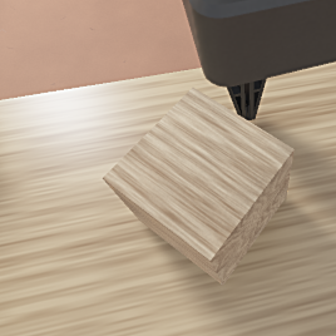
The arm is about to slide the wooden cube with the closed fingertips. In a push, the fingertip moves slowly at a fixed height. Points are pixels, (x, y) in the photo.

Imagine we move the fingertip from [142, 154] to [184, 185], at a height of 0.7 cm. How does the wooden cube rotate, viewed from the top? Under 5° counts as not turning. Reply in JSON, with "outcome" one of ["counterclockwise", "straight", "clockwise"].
{"outcome": "straight"}
